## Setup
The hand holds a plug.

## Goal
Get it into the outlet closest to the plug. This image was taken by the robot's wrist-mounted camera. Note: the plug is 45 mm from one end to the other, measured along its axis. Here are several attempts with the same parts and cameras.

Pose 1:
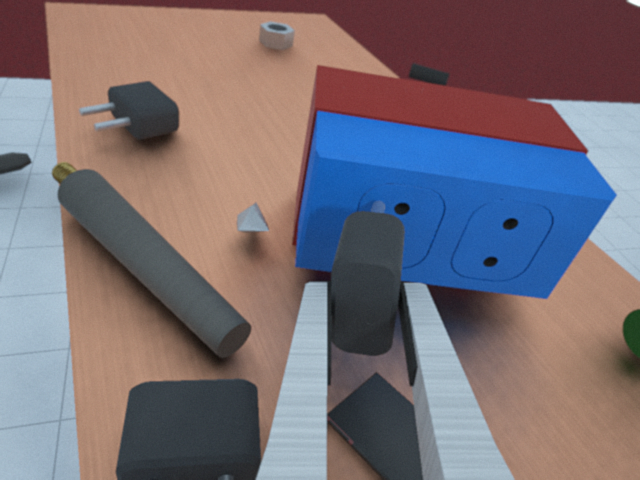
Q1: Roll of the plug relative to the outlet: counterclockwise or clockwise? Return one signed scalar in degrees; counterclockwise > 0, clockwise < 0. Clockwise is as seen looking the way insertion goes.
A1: 9
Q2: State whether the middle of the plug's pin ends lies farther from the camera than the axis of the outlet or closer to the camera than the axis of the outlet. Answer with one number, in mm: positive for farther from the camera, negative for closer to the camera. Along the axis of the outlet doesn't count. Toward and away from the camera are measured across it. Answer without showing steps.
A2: -5
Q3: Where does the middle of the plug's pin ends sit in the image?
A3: (376, 228)
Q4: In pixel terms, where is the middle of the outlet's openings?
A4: (395, 229)
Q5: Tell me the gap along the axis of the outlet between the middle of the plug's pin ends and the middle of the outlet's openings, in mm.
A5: 4 mm

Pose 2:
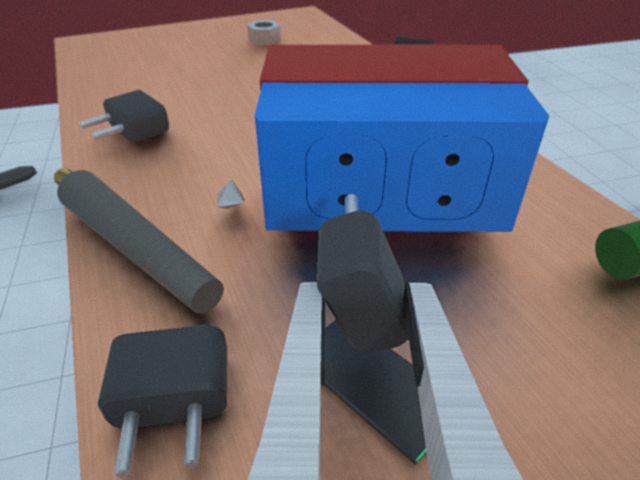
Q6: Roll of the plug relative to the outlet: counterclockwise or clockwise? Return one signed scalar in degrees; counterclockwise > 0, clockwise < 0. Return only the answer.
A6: 23
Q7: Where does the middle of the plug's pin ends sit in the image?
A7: (360, 218)
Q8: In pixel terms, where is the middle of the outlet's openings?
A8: (345, 180)
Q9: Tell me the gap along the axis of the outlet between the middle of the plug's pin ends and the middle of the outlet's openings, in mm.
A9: 25 mm

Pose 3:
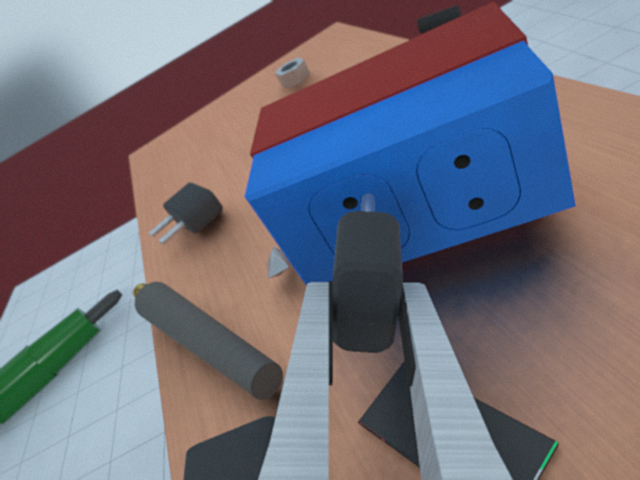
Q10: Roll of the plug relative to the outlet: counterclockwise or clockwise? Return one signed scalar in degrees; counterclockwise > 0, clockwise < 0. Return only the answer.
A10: -25
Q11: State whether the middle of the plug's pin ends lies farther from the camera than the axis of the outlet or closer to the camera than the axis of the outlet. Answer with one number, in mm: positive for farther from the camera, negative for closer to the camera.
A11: -4
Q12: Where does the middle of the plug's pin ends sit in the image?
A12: (366, 219)
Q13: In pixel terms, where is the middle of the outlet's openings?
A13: (360, 222)
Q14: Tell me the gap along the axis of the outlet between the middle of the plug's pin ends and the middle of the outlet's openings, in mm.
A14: 5 mm

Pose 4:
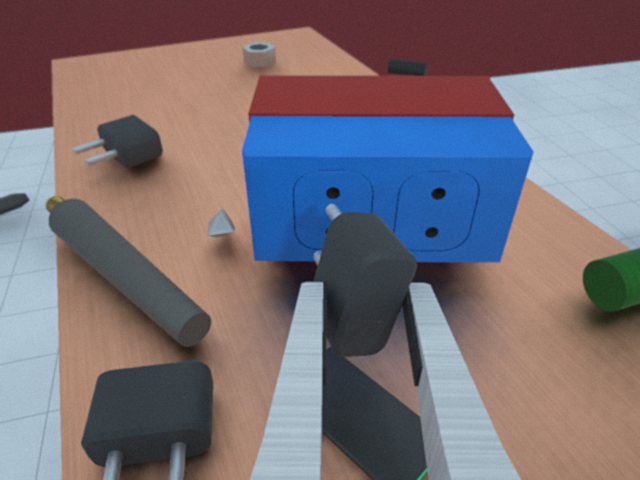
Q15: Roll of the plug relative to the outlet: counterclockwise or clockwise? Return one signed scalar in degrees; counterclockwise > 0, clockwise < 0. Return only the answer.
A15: -15
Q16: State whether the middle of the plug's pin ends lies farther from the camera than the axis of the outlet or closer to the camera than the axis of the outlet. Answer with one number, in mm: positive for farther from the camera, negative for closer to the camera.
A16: -6
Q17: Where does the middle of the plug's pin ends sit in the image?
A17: (324, 232)
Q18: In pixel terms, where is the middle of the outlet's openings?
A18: (332, 213)
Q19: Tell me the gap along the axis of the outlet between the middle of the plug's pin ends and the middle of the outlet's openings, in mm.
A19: 20 mm
